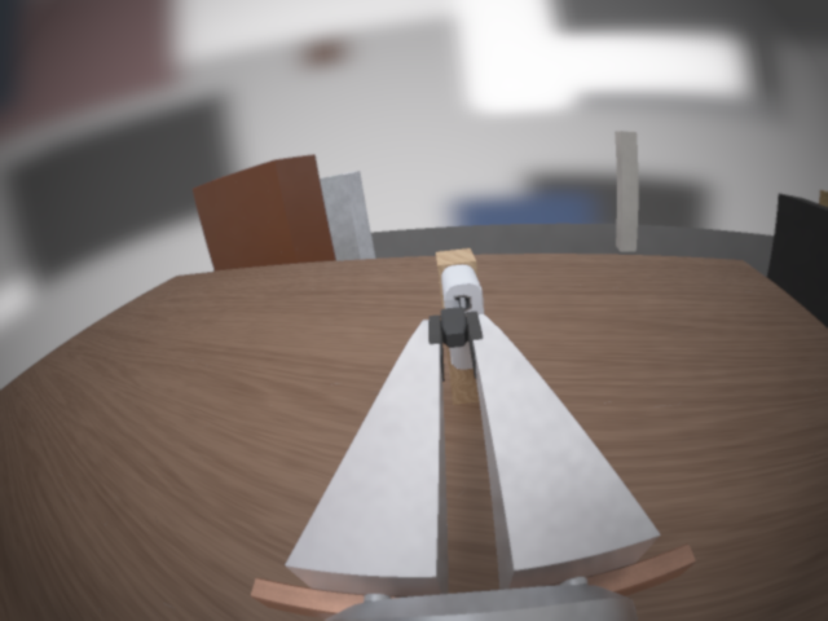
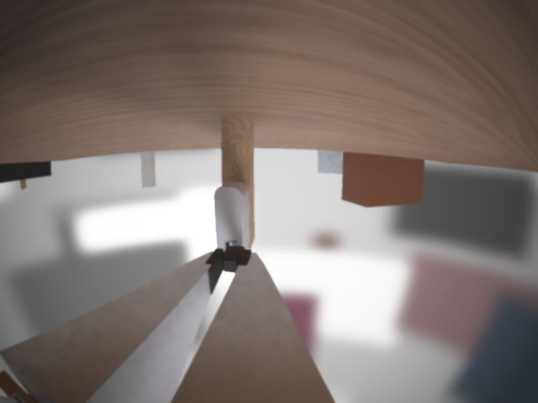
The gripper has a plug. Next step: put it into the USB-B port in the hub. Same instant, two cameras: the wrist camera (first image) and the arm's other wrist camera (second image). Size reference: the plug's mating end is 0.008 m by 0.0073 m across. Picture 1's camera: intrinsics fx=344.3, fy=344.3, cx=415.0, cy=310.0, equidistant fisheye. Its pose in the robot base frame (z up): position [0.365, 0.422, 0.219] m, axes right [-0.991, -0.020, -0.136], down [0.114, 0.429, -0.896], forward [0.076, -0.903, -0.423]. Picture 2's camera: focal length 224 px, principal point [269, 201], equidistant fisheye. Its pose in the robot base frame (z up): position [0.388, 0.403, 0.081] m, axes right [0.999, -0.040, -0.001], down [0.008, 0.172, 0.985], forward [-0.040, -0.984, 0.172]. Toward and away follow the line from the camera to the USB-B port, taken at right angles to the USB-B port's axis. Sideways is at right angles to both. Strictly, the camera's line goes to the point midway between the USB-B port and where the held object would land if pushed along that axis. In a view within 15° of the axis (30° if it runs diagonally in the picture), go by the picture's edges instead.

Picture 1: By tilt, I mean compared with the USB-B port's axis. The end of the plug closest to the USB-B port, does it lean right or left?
It leans right.
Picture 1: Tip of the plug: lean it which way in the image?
Left
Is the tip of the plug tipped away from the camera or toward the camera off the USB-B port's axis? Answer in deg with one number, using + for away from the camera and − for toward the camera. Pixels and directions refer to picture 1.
-1.8
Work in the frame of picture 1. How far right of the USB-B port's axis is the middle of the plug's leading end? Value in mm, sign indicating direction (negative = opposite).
-6.1
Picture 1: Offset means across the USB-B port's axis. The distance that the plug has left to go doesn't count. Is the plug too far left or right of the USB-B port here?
left
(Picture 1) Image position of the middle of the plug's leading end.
[452, 306]
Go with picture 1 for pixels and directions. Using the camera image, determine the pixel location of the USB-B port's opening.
[463, 303]
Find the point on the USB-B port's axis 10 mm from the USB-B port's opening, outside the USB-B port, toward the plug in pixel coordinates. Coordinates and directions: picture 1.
[465, 311]
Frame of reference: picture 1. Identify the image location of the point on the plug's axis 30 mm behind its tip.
[455, 335]
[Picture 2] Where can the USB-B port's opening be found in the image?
[230, 246]
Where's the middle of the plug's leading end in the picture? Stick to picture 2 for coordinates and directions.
[238, 247]
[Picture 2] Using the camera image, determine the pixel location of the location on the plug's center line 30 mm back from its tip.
[231, 264]
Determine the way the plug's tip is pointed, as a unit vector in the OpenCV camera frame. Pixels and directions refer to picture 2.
[0.01, -0.14, 0.99]
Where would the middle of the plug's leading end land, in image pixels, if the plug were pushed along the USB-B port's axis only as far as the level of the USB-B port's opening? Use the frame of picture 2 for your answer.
[238, 246]
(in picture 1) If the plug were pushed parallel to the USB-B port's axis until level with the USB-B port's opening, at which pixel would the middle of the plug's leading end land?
[451, 305]
